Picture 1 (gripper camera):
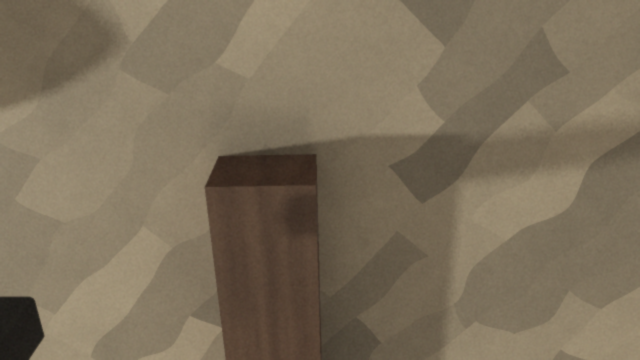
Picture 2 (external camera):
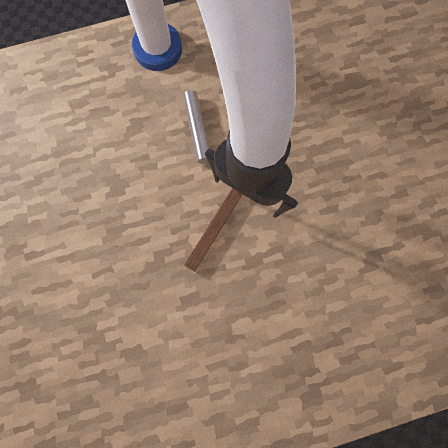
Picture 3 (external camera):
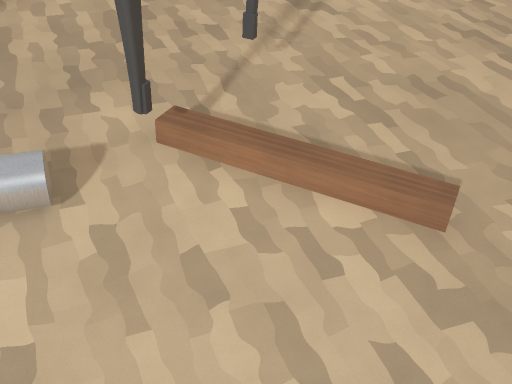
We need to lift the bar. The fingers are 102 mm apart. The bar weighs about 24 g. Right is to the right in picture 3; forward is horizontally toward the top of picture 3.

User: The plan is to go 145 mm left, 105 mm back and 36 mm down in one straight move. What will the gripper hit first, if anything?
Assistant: The steel rod
